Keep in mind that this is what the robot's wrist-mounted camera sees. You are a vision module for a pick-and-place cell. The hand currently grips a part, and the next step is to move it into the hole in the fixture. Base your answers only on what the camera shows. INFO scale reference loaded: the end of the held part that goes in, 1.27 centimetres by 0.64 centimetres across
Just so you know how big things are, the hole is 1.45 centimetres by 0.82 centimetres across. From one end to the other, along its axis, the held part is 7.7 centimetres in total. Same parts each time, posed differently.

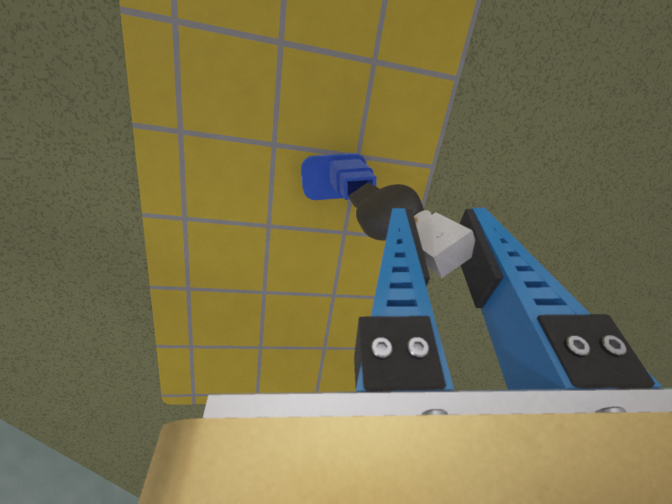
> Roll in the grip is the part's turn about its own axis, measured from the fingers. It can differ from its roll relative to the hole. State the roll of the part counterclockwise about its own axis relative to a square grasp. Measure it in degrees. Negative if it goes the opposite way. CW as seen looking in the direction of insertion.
29

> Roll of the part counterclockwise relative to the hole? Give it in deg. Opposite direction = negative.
27

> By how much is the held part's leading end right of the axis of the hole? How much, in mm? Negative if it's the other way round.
-2.7

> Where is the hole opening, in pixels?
(360, 188)

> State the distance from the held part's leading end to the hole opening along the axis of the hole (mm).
11.6 mm

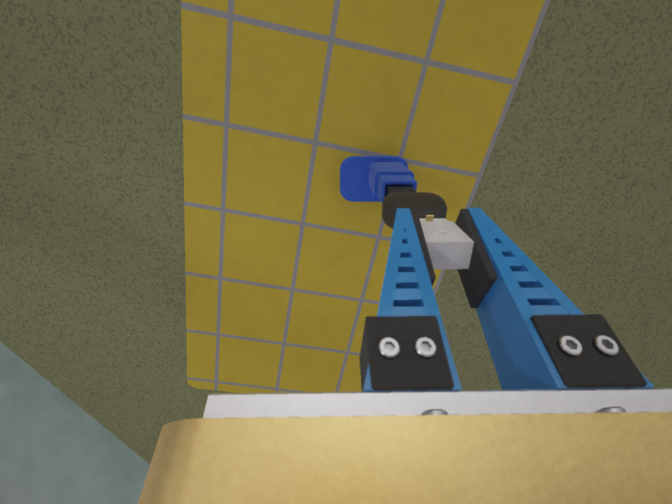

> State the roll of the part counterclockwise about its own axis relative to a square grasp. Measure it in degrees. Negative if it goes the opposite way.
0

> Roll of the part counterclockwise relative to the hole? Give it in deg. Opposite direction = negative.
0

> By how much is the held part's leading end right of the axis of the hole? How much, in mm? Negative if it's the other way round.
0.0

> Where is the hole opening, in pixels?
(399, 192)

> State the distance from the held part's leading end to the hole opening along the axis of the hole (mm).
0.2 mm

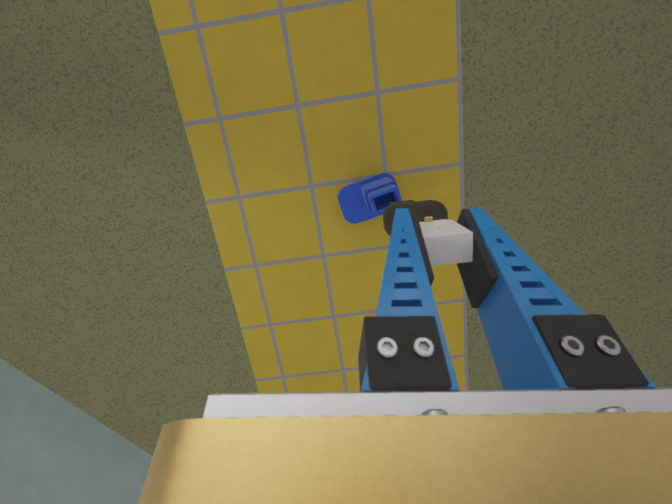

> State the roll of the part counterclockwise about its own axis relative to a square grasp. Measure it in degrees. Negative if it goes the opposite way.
7

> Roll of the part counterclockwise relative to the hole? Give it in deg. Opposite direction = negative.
-13

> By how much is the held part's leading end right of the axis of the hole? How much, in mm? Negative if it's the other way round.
4.3

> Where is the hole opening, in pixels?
(386, 201)

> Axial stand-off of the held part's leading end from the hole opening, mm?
Unclear when looking along the axis: about 21 to 42 mm. A side view would help.
